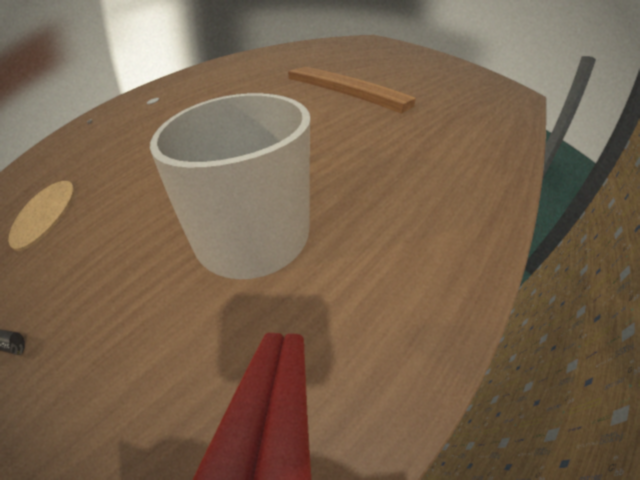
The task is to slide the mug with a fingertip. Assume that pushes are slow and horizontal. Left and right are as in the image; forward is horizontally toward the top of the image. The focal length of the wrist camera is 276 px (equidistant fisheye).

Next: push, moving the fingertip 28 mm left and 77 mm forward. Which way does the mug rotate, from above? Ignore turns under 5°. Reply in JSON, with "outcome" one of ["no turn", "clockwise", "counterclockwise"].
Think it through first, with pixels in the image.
The push goes from [284, 340] to [243, 197].
In the image, it goes mostly up.
The center of mass is at [239, 184]. Projected to the push's height, it's at [238, 180].
The push's line passes through the center of mass.
Pushing up, through the center of mass, slides it with almost no turn.
Answer: {"outcome": "no turn"}

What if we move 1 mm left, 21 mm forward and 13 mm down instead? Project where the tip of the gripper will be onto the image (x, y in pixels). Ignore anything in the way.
[287, 306]

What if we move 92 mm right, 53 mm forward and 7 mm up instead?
[475, 227]

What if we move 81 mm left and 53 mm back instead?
[78, 434]

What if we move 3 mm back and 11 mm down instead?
[286, 357]
